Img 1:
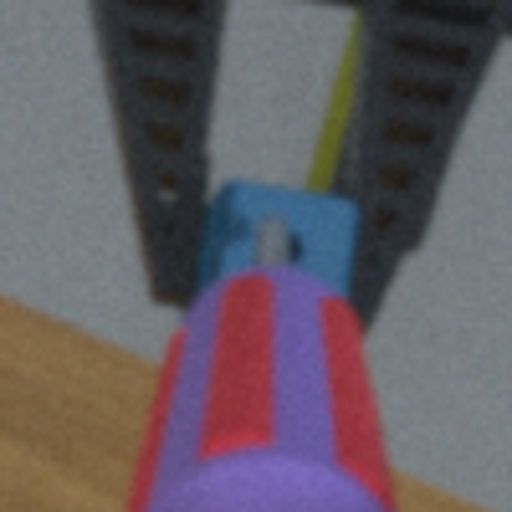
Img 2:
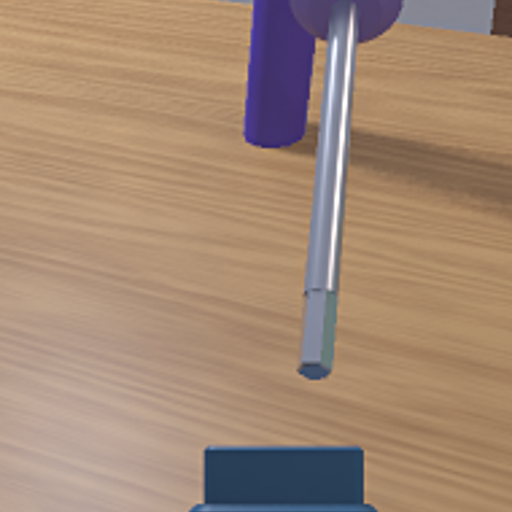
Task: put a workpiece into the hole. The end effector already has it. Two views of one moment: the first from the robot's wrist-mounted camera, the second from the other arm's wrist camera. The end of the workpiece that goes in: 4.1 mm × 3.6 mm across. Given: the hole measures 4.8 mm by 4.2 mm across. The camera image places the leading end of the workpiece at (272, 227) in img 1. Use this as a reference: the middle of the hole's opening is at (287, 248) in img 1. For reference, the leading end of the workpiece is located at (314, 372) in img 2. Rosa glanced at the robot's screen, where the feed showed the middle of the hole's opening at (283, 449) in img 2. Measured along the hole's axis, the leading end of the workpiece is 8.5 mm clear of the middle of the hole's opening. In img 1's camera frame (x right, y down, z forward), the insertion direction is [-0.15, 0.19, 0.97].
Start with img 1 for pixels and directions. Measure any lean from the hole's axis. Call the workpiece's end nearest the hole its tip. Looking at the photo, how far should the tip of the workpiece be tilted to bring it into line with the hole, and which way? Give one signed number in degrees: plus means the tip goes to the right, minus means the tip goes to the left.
-8°

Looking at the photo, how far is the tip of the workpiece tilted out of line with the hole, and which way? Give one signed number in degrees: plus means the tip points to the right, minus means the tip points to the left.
8°

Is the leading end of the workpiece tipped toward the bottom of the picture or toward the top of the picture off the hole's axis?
Up

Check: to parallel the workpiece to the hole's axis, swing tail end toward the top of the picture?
Yes

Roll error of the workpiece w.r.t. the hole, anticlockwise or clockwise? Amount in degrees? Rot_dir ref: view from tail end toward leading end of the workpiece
Can't tell exactly from this view: probably between 38 degrees clockwise and 0 degrees. I'd look again from closer, or from another side.
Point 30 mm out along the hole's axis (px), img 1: (329, 204)
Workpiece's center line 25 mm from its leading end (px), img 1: (271, 269)
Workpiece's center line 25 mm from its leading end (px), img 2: (329, 197)
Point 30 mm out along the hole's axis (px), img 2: (283, 187)
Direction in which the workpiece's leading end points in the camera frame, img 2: [-0.09, 0.89, -0.45]
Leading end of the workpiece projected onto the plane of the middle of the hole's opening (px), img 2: (314, 449)
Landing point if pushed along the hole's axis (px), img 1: (262, 239)
